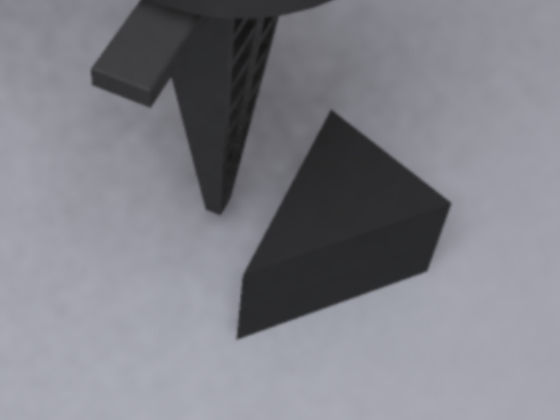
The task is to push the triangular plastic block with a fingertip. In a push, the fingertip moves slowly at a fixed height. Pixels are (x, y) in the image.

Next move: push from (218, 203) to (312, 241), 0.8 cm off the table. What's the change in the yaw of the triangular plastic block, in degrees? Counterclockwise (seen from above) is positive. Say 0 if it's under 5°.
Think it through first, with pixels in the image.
In the image, it goes mostly right.
The center of mass is at (335, 228). Projected to the push's height, it's at (331, 248).
The push's line passes through the center of mass.
Pushing right, through the center of mass, slides it with almost no turn.
Answer: 0
